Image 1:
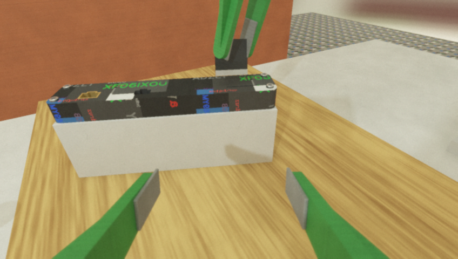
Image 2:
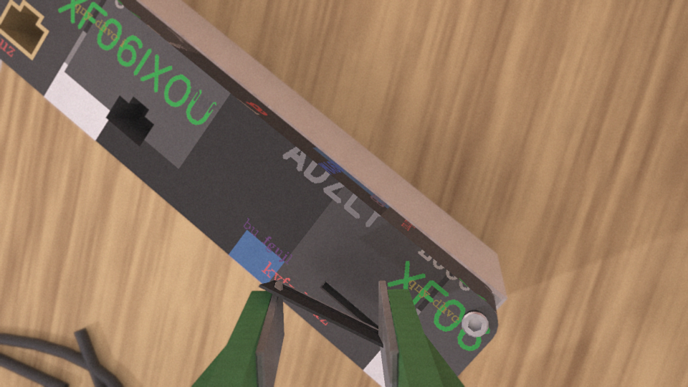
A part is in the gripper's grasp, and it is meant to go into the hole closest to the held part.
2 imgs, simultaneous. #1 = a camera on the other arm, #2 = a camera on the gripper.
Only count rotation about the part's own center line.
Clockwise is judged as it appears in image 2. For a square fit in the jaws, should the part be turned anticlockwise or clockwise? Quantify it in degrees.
anticlockwise, 26°
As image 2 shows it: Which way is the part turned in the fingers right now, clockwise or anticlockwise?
clockwise
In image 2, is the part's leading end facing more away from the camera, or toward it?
away
